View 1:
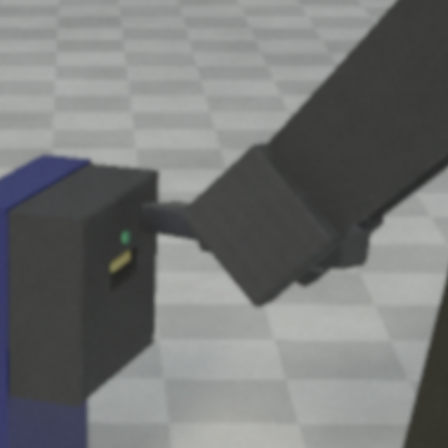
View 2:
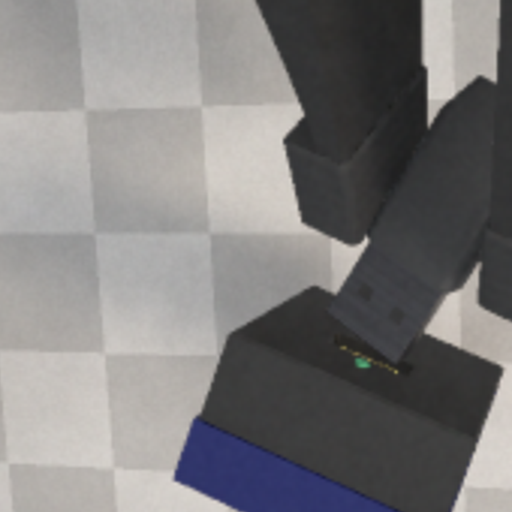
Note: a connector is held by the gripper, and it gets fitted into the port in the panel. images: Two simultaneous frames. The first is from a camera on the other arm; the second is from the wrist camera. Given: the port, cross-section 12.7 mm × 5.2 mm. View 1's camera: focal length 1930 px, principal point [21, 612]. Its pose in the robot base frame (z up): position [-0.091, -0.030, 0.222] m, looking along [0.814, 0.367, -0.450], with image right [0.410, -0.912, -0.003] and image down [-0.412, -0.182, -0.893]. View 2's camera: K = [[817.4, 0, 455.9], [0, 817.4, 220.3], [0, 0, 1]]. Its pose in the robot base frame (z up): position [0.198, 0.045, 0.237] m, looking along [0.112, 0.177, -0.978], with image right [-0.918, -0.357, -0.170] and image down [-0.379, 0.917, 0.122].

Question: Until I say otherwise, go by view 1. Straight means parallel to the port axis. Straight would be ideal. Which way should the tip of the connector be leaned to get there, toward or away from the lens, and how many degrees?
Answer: Toward the lens, 11°
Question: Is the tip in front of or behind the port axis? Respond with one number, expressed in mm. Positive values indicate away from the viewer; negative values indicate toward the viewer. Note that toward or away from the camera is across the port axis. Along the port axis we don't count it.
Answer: -2.8
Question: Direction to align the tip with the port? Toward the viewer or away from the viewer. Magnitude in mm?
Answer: 2.8 mm away
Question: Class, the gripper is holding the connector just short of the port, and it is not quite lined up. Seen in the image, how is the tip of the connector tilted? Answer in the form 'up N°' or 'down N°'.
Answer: up 3°
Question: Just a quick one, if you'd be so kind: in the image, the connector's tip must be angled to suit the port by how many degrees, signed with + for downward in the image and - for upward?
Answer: +3°
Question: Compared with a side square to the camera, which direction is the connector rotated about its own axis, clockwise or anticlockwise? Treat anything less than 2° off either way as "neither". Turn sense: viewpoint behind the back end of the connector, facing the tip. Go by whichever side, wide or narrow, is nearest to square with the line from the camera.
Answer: Anticlockwise
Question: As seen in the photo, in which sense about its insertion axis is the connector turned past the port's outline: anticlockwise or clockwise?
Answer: clockwise
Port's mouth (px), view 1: [124, 268]
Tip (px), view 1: [157, 215]
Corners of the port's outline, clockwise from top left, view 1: [110, 263], [137, 244], [136, 272], [110, 292]
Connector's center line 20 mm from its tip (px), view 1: [260, 233]
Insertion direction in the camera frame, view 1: [-0.91, -0.18, 0.37]
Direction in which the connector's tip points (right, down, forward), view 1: [-0.82, -0.26, 0.52]
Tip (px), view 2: [366, 335]
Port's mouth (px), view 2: [372, 353]
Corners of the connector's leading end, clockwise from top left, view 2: [324, 311], [339, 307], [406, 358], [394, 365]
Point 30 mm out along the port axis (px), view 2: [443, 165]
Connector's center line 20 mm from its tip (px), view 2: [443, 212]
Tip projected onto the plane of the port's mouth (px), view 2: [351, 374]
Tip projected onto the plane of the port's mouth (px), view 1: [125, 211]
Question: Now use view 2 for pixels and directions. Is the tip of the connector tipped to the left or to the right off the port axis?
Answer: Left
